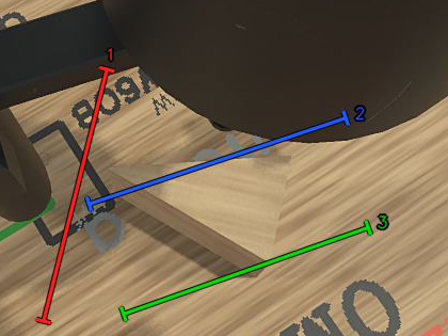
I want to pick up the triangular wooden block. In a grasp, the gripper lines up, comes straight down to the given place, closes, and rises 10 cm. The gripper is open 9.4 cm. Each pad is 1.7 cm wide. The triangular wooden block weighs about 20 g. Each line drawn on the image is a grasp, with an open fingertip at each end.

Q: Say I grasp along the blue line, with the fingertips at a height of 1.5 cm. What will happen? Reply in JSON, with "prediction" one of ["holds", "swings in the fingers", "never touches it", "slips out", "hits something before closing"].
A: {"prediction": "holds"}
